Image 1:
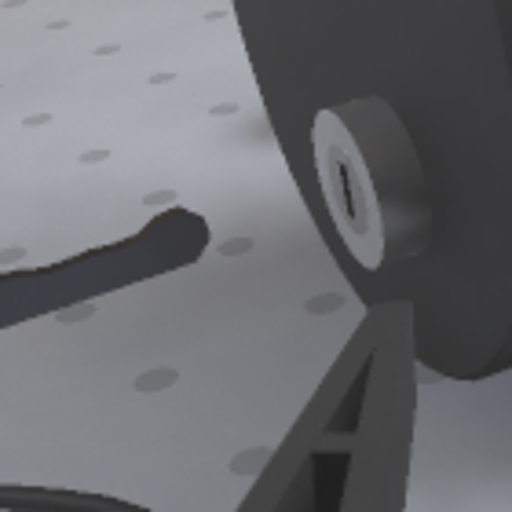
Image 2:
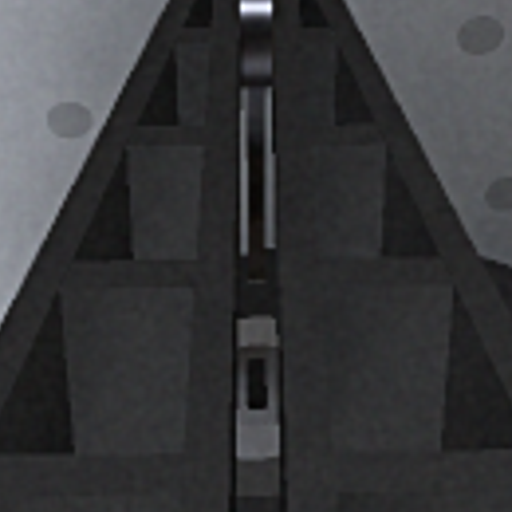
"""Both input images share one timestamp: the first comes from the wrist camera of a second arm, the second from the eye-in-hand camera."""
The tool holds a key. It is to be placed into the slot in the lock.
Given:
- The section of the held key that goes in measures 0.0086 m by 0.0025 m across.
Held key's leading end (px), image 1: [206, 227]
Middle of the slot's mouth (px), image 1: [347, 190]
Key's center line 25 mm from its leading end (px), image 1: [38, 283]
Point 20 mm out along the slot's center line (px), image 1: [223, 229]
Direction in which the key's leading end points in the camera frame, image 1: [0.88, -0.33, 0.34]
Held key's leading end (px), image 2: [257, 276]
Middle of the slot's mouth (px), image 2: [256, 383]
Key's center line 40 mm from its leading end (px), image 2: [256, 30]
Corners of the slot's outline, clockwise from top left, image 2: [245, 359], [265, 358], [268, 408], [247, 410]
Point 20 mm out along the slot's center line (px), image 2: [249, 284]
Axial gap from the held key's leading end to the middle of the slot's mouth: 2.20 cm
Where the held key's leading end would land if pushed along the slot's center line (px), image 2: [264, 386]
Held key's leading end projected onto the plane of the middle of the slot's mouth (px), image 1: [343, 183]
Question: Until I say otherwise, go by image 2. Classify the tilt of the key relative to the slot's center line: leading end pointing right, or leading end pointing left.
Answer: Left
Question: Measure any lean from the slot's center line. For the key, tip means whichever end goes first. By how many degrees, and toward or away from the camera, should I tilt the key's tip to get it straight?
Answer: 2 degrees, away from the camera.
